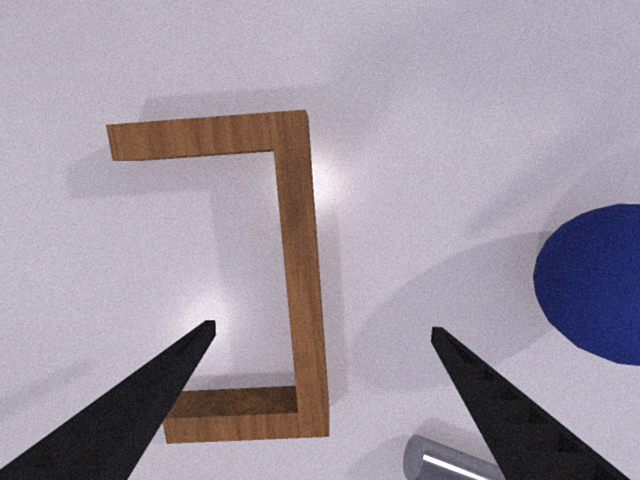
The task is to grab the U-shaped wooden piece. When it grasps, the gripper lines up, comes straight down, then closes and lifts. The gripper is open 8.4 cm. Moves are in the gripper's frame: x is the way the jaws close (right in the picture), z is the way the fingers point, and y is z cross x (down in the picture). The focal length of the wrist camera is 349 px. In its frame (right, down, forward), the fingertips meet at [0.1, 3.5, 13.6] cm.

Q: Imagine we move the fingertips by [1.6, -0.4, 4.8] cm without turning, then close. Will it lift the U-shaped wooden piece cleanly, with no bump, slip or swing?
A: Yes

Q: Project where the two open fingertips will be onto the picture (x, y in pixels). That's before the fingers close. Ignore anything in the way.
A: [274, 278] and [435, 283]

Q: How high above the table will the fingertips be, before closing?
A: 0.6 cm
